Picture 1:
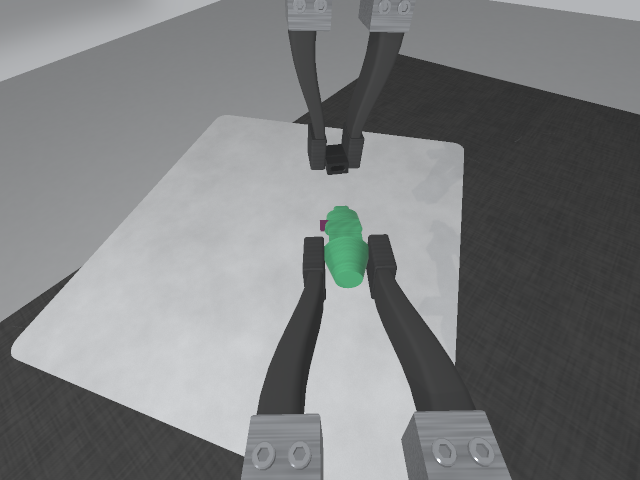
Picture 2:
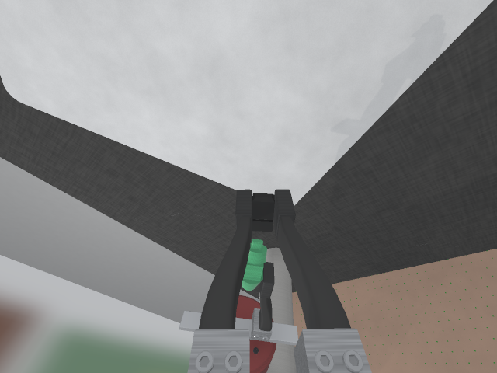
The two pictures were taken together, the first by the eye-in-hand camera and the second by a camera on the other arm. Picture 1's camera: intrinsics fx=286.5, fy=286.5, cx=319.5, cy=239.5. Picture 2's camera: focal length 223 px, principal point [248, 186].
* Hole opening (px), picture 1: [338, 168]
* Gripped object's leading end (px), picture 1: [341, 208]
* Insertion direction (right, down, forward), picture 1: [-0.13, -0.69, 0.71]
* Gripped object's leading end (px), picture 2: [257, 240]
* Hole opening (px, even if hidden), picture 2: [262, 227]
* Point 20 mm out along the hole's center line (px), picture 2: [261, 249]
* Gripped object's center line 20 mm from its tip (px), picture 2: [253, 260]
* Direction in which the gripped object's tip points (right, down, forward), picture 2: [0.13, -0.85, -0.52]
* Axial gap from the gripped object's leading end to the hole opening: 23.2 mm
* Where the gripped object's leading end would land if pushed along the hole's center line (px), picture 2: [258, 216]
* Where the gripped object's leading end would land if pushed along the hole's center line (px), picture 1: [334, 183]

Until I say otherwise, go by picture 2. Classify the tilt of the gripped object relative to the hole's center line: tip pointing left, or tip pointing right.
Right

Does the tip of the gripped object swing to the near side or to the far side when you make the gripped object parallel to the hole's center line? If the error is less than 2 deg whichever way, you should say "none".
Near side

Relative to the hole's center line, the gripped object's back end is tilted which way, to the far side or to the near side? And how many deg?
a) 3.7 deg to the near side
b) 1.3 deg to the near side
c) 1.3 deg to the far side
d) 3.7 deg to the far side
a

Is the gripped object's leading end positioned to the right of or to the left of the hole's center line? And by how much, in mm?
Left, 2.4 mm

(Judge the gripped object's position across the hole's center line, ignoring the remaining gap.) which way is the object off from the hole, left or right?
left

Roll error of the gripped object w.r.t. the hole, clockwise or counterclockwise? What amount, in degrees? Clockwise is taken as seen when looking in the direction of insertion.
0.0 deg

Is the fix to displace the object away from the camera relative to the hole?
No

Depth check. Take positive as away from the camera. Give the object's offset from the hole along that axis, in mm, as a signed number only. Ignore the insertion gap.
+9.7

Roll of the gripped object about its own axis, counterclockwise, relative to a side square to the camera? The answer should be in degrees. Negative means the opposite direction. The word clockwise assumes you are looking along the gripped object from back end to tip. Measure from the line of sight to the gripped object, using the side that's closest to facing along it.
-6.8
